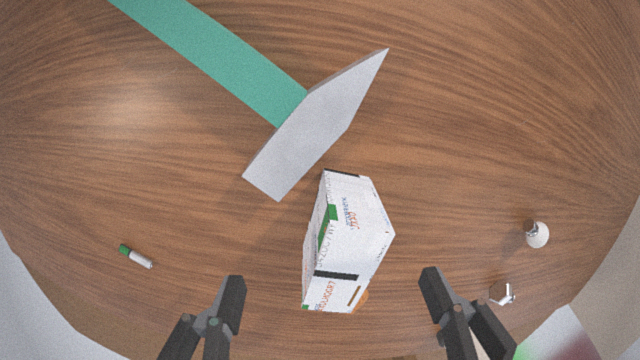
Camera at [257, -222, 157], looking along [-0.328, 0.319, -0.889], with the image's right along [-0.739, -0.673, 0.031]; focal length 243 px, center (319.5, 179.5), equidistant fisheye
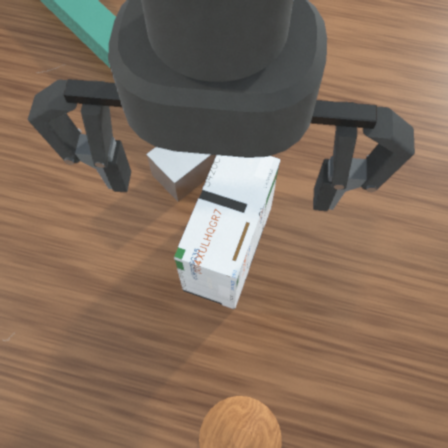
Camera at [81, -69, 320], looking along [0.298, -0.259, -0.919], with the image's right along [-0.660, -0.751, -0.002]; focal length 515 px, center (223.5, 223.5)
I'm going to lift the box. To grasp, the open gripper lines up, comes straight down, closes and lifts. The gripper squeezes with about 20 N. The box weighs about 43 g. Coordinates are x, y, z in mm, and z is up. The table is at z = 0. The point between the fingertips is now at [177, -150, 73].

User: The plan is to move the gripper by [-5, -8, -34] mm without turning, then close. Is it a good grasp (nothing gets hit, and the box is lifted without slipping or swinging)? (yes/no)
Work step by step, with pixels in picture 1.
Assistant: Open fingertips: [268, 240] and [416, 234]
Their height above the table: 39 mm
Way in: clear.
The fingers overlap it by 27 mm from their tips.
Width at the pads: 38 mm
Once gripped, the pads press on it about 10° from head-on.
Weight: about 43 g
Center of mass: [337, 241], 8 mm horizontally from the middle of where it's gripped
The pads can hold that.
Answer: yes

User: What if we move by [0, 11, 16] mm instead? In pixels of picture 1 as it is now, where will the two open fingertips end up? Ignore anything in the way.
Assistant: [230, 312] and [412, 307]

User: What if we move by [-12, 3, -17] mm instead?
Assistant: [263, 273] and [416, 265]

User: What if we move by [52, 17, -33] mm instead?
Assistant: [179, 215] and [331, 215]

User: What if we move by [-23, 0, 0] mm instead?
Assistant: [278, 300] and [437, 287]

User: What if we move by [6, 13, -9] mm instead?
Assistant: [230, 275] and [393, 272]

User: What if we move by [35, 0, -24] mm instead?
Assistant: [206, 223] and [375, 221]
